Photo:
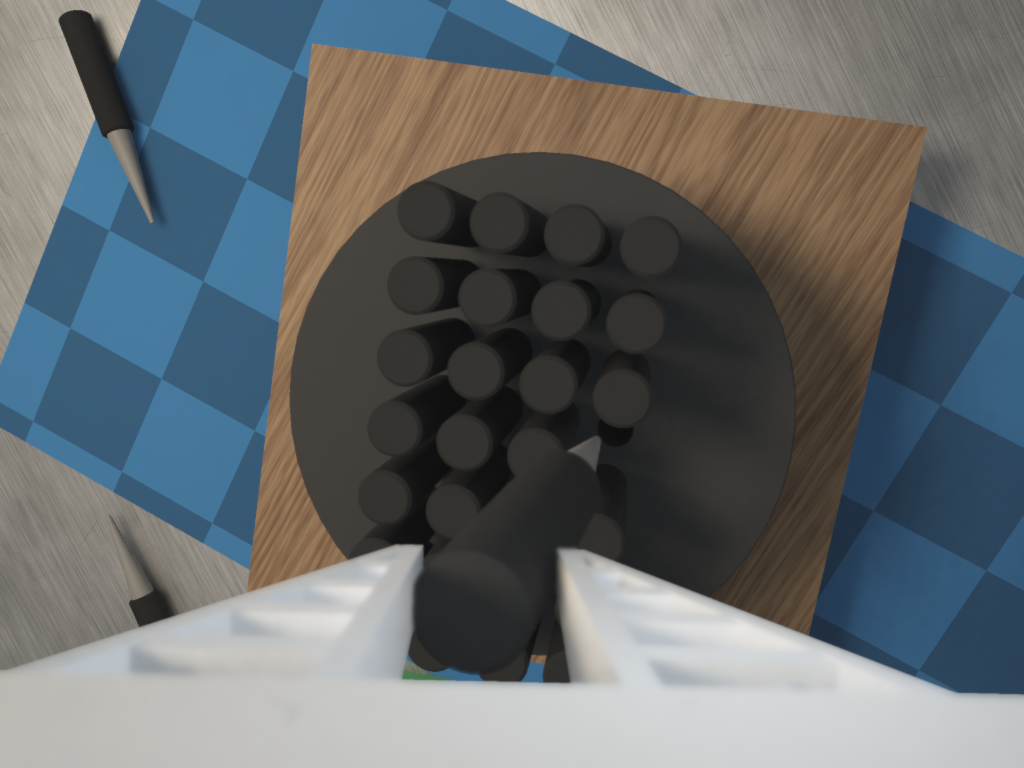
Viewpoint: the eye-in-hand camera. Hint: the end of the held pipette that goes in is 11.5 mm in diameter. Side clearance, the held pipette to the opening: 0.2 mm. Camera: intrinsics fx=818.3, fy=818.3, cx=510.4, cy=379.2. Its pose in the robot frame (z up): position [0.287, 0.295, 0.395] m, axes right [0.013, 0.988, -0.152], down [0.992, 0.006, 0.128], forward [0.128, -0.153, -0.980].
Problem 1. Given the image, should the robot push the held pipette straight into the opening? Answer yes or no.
No. Tilt the held pipette's rear end 5° right, pivoting on its tip. Shift the held pipette 2.8 mm right and 11.1 mm down in the image. Then slide it straight in.
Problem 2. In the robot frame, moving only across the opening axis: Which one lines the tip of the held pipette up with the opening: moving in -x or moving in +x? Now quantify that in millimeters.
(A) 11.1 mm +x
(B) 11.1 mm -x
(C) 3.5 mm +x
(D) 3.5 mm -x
A
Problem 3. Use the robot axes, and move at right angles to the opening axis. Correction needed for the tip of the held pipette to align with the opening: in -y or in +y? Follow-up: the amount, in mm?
2.6 mm +y
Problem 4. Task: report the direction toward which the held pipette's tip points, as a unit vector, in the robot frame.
[0.00, 0.09, -1.00]
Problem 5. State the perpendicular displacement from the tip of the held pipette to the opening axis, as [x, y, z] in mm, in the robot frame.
[11.1, 2.6, 0.0]
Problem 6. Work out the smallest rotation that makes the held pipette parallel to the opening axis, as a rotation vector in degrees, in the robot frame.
[-5, 0, 0]
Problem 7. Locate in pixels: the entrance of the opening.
[615, 429]
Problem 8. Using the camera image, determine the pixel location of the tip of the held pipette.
[596, 440]
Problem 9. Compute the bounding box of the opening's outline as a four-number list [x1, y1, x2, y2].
[597, 411, 633, 446]
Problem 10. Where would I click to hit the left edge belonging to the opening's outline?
[597, 428]
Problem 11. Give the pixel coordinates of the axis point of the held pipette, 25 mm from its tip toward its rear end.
[579, 463]
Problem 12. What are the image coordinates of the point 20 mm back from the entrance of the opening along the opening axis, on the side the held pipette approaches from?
[613, 441]
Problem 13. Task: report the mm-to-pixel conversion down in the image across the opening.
2.9
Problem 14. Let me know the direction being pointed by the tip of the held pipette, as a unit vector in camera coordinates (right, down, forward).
[0.24, -0.12, 0.96]
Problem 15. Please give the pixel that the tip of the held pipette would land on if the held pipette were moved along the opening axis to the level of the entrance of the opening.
[607, 396]
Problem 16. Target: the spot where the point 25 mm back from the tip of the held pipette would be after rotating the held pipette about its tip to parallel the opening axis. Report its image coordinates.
[590, 464]
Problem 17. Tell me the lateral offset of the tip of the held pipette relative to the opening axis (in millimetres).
11.4
